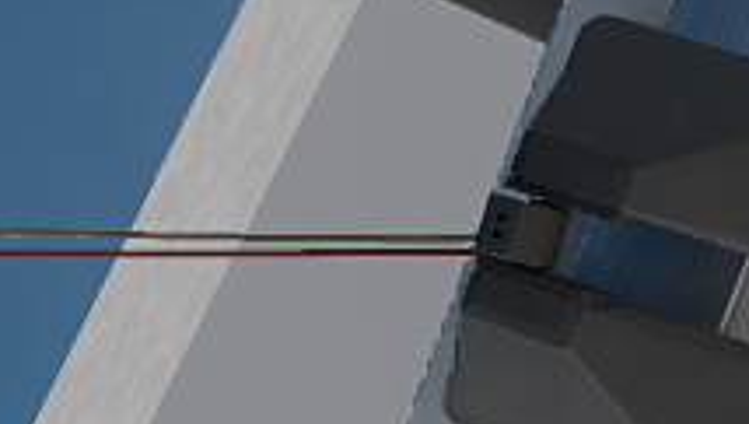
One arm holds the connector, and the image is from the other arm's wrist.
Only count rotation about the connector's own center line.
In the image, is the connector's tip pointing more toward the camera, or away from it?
Toward
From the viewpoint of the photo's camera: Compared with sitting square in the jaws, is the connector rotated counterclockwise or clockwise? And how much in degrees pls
Counterclockwise, 5°
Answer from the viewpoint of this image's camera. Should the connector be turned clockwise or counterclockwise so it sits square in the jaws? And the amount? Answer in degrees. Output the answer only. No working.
Clockwise, 5°
